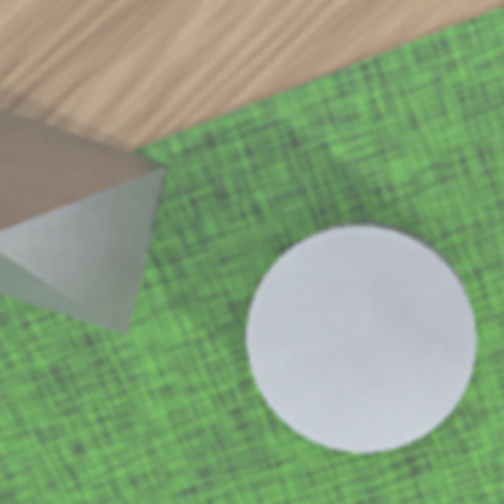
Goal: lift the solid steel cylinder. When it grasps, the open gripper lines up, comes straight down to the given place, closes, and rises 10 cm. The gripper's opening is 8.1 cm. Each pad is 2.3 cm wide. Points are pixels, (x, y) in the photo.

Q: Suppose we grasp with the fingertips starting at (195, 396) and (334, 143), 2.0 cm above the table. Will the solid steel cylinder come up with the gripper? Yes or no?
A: No
